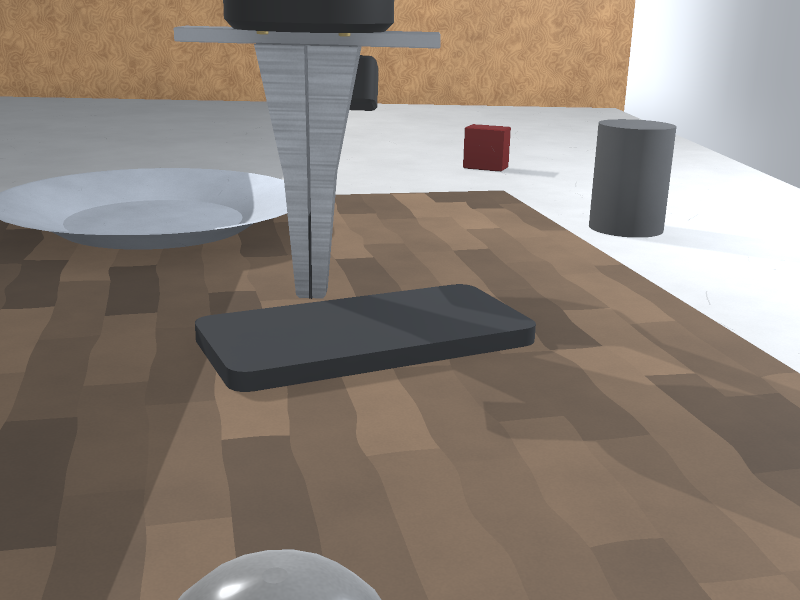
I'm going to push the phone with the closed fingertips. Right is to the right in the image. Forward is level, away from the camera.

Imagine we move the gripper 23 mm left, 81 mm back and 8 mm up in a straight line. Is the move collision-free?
No.
